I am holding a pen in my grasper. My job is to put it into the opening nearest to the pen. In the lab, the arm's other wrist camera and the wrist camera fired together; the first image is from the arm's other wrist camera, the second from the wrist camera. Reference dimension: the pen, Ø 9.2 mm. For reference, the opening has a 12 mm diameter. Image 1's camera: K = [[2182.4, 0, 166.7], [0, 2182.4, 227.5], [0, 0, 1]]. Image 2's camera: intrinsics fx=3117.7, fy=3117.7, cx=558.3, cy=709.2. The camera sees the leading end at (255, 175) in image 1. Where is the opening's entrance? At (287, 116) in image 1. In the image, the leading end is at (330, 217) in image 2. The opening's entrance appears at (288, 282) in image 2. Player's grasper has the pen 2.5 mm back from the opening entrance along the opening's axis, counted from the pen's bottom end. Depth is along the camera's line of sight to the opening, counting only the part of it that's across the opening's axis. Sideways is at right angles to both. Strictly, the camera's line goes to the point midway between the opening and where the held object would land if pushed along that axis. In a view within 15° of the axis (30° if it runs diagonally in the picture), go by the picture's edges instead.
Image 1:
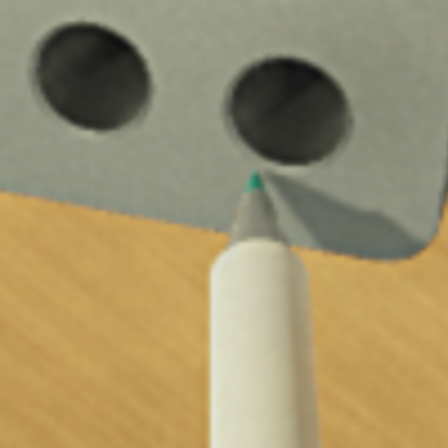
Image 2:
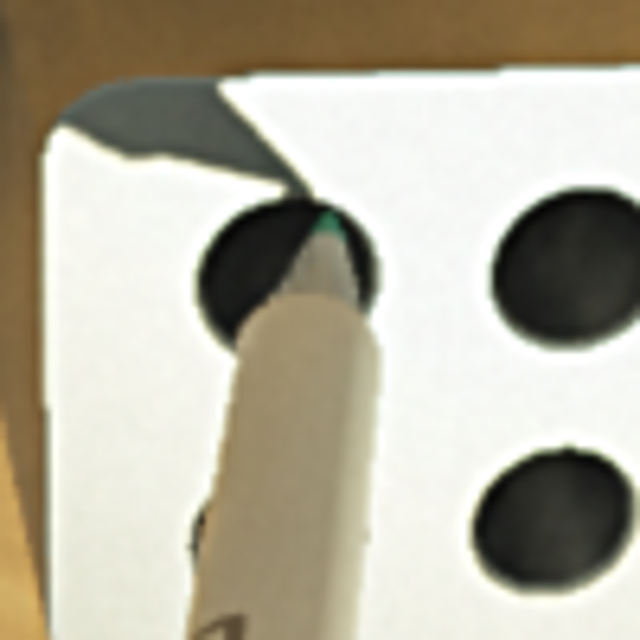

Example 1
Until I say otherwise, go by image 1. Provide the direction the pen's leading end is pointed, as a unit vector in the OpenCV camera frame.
[0.02, -0.50, 0.86]
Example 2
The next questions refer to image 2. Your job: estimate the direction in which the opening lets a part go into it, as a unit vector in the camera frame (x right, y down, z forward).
[-0.25, -0.56, 0.79]
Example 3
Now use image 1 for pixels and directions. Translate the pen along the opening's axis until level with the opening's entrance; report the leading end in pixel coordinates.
(261, 164)
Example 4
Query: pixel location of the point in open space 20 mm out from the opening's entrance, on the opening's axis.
(239, 210)
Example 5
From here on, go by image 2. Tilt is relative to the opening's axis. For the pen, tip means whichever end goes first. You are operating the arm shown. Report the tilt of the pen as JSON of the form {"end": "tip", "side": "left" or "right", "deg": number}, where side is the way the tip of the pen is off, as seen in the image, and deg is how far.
{"end": "tip", "side": "right", "deg": 13}
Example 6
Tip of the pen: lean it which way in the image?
Left
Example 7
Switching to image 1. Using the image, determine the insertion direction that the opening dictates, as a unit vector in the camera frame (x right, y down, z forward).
[0.27, -0.48, 0.84]
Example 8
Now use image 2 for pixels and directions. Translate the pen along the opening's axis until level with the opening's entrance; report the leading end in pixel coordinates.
(323, 201)
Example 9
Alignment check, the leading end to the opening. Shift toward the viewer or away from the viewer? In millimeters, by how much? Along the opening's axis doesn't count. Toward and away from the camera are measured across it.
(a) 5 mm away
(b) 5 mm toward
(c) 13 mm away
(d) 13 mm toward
a
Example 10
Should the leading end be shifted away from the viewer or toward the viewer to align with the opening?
away
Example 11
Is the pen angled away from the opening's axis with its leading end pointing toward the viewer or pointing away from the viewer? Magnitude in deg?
away, 5 degrees
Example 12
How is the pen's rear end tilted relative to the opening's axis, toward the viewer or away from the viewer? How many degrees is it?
toward, 5 degrees
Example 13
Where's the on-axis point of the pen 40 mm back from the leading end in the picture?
(287, 525)
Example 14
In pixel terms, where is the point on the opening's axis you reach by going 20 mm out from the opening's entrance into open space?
(345, 424)
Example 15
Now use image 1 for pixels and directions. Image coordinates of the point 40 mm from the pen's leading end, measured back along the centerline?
(263, 404)
